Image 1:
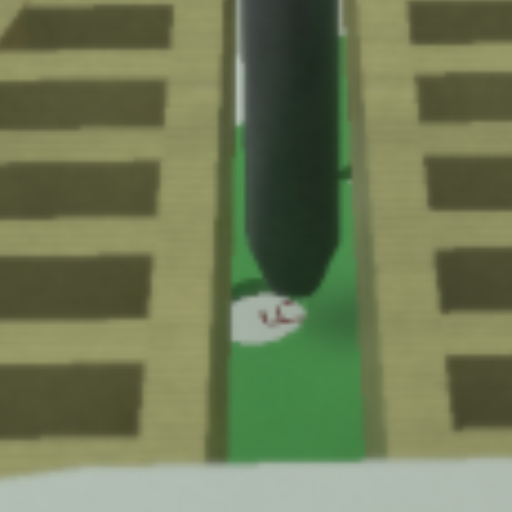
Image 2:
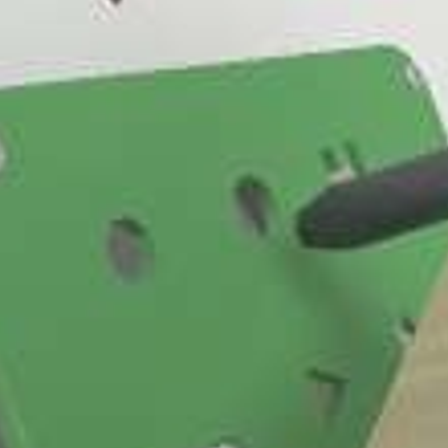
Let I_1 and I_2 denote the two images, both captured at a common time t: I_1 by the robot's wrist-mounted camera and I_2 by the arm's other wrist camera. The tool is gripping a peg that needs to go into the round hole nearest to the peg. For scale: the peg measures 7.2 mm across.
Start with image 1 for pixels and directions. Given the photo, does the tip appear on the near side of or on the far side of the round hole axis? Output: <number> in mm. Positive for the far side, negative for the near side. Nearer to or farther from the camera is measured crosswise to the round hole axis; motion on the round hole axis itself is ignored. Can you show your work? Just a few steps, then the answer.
Image 1: tip at [294, 281], round hole at [258, 310]
Image 2: tip at [305, 229], round hole at [257, 209]
Let g be the gap along the axis, d the offset away from image 1's camera, and s the offset to the right in image 1
s ≈ 3.0 mm
In image 1 it looks 1.7 mm out along the axis: 0.76 g + 0.65 d - 0.01 s = 1.7
In image 2 it looks 3.8 mm across the axis (down is positive): -0.64 d + 0.77 s = 3.8
Solving: g = 4.3 mm, d = -2.3 mm
Final answer: -2.3
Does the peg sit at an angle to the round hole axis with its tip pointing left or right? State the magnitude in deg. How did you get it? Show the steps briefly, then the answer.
Tip at [294, 281]
20 mm back along its center line: [291, 60]
If it were straight, that would be at [270, 64]
The difference has a component of 21.2 px right
At about 13.93 px/mm, that's 21.2 / 13.93 = 1.5 mm
Its tail end leans asin(1.5 / 20) = 4° that way, so its tip points left
Final answer: 4° left
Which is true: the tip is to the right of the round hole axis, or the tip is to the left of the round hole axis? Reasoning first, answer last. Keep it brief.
Tip at [294, 281], round hole at [258, 310]
Gap along the axis ≈ 4.3 mm
Pushed straight in, it lands at [298, 325]
Its miss has a component of 38.4 px right
Scale that way ≈ 12.92 px/mm
Offset = 38.4 / 12.92 = 3.0 mm
Final answer: right
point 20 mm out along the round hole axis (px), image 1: [233, 99]
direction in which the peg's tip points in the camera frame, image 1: [0.00, 0.88, 0.47]
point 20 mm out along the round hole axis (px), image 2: [419, 146]
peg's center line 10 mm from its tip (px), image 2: [390, 202]
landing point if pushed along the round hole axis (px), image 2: [271, 242]
